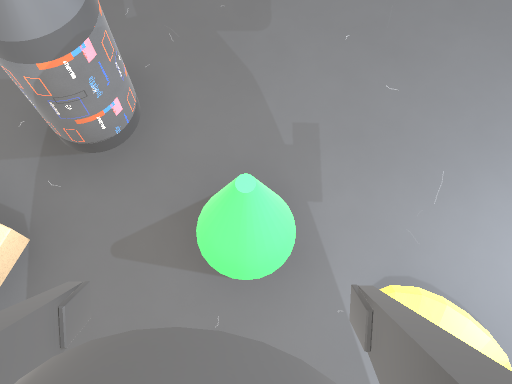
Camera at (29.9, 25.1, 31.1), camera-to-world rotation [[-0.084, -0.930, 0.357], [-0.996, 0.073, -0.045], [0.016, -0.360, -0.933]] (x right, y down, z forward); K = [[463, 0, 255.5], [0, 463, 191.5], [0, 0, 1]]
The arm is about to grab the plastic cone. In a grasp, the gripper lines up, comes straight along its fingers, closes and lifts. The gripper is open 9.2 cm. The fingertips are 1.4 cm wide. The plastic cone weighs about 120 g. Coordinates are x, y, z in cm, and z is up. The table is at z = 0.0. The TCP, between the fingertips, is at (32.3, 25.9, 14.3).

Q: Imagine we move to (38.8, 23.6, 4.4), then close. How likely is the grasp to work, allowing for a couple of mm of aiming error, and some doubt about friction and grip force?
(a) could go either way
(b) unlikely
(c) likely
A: c

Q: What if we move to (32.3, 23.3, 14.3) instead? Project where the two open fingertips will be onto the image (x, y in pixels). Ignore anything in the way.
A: (165, 293) and (422, 296)
